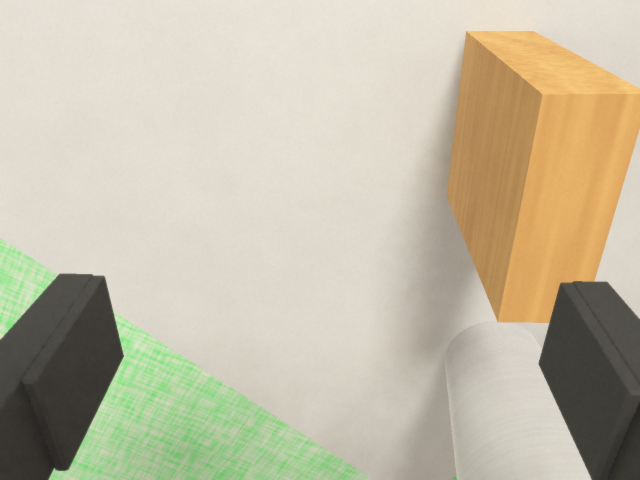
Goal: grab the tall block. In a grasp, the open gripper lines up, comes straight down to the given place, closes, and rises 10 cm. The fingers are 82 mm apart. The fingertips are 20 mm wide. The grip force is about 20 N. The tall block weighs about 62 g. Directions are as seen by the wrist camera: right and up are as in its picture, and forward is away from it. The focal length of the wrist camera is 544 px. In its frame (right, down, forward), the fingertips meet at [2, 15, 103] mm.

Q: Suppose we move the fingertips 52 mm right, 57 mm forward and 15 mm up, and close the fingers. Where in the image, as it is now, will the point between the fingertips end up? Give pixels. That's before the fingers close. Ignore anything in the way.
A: [503, 242]

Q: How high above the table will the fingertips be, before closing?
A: 52 mm

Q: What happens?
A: It's held firmly, and lifts cleanly.
